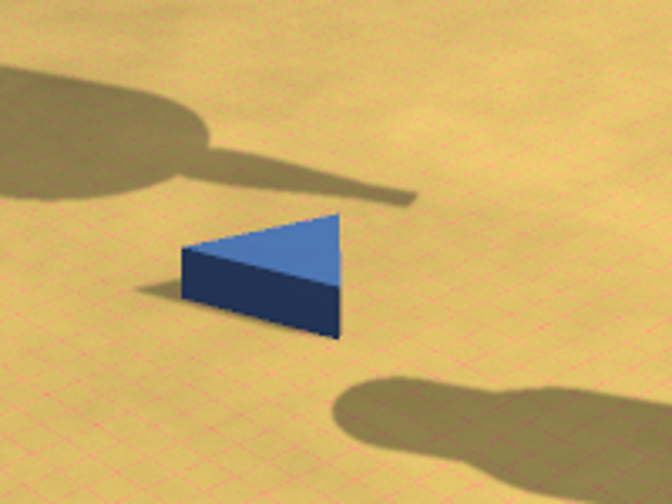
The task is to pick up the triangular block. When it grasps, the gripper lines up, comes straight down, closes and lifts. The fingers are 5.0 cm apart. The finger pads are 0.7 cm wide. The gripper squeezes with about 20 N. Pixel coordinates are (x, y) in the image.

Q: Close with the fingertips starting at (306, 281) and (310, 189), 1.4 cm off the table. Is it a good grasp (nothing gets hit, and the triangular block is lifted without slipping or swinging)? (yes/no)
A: no
